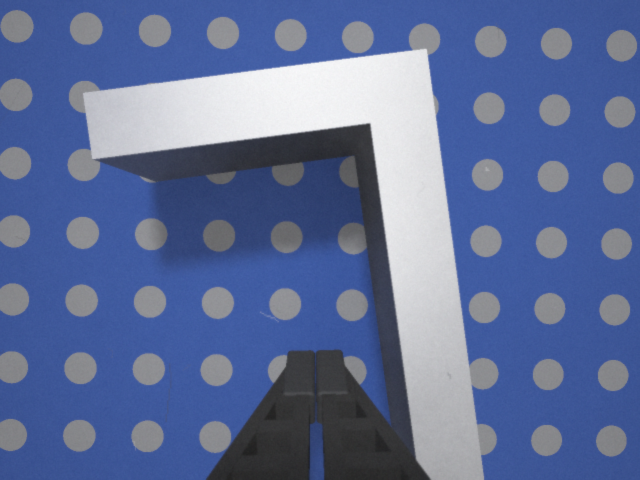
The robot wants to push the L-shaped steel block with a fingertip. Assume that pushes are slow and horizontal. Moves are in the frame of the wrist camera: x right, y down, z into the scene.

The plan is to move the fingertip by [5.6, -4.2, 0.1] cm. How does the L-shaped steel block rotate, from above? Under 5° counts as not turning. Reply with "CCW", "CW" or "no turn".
CCW
